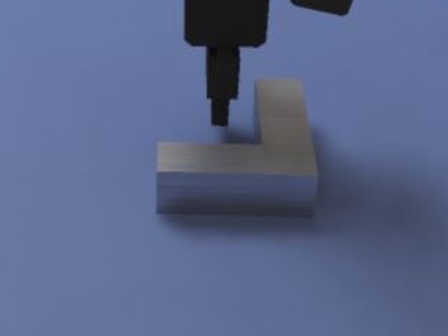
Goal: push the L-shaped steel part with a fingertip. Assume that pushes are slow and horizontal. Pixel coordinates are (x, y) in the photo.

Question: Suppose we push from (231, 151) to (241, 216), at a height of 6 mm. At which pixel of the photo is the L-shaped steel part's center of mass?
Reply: (256, 156)

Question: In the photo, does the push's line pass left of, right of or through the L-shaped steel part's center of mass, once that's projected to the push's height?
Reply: Left of it

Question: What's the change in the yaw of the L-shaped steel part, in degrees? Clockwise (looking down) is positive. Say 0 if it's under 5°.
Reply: -14
